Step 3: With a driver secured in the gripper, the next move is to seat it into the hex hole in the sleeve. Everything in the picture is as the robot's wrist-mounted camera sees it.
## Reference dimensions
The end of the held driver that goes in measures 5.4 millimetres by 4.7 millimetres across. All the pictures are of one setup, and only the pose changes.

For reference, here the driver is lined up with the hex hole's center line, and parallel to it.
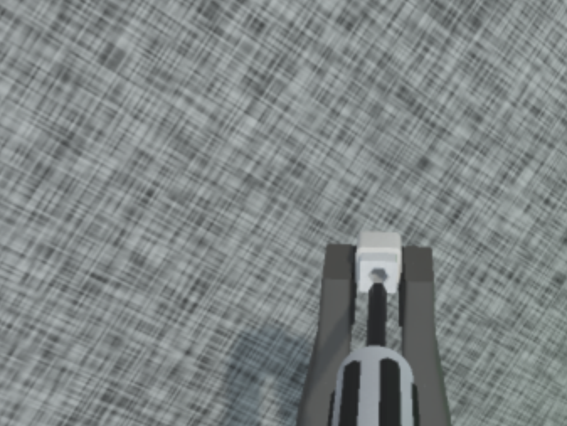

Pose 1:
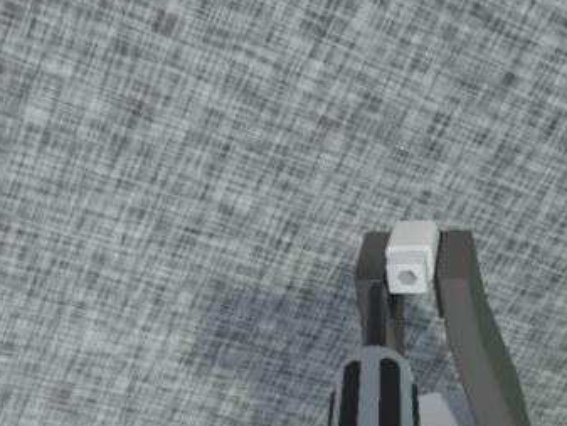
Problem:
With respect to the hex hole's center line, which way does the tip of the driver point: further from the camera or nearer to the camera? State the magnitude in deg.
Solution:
14.4° further
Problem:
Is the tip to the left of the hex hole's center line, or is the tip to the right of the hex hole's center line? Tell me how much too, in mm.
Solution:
8 mm left
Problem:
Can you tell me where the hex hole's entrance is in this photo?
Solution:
(406, 279)
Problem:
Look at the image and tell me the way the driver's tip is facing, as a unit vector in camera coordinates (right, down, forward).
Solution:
[0.02, -0.28, 0.96]
